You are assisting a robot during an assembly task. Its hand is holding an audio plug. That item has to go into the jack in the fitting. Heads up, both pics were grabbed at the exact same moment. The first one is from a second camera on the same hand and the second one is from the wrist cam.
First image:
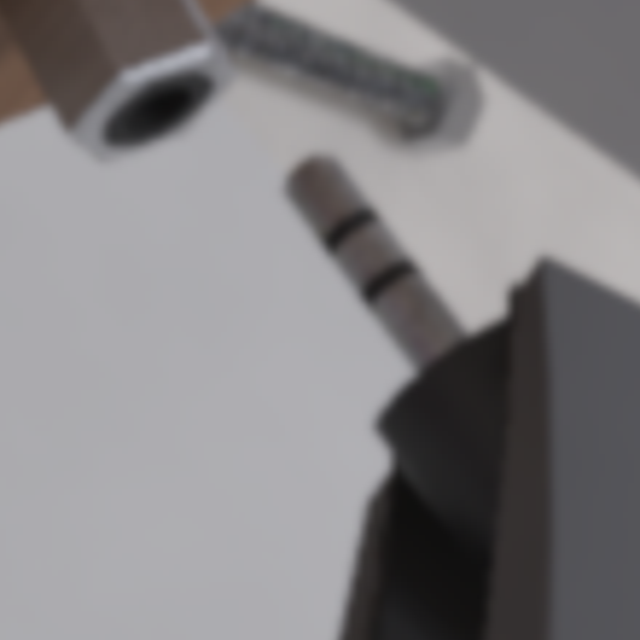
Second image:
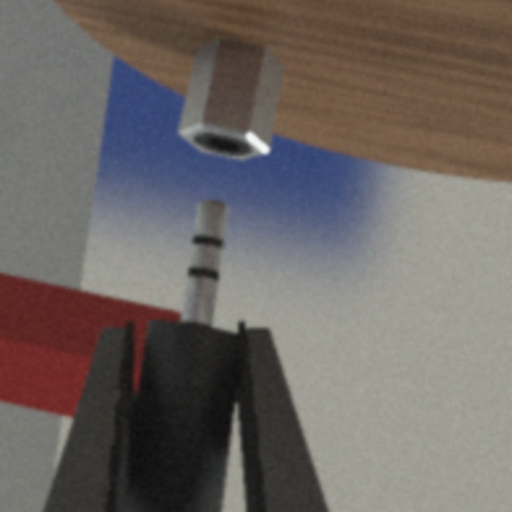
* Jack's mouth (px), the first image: [157, 110]
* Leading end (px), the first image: [304, 168]
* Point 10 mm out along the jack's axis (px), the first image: [252, 269]
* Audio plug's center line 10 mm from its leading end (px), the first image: [412, 313]
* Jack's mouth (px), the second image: [223, 144]
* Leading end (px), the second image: [213, 202]
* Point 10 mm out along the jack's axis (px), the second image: [204, 234]
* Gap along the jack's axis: 4 mm
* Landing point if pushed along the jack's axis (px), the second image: [220, 167]
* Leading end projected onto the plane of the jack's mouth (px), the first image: [265, 105]
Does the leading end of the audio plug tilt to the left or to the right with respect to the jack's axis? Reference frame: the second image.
Left
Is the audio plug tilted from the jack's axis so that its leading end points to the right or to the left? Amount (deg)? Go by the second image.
3 degrees left
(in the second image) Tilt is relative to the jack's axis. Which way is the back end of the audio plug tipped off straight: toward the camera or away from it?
The back end is tipped away from the camera.
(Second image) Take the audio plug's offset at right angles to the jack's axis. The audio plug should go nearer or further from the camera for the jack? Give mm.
Nearer, 8 mm.
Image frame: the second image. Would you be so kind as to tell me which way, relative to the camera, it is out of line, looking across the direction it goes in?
Away from the camera
